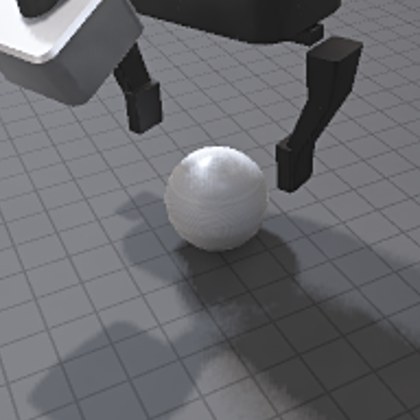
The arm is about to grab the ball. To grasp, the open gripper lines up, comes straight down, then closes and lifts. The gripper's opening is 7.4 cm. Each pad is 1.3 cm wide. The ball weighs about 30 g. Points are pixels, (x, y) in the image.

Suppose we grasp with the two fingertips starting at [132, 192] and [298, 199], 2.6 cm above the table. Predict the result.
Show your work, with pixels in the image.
Way in: clear.
The fingers overlap it by 2.0 cm from their tips.
Width at the pads: 4.4 cm
Once gripped, the pads press on it about 10° from head-on.
Weight: about 30 g
Center of mass: [217, 198], 0.3 cm horizontally from the middle of where it's gripped
The pads can hold that.
Answer: It's held firmly, and lifts cleanly.
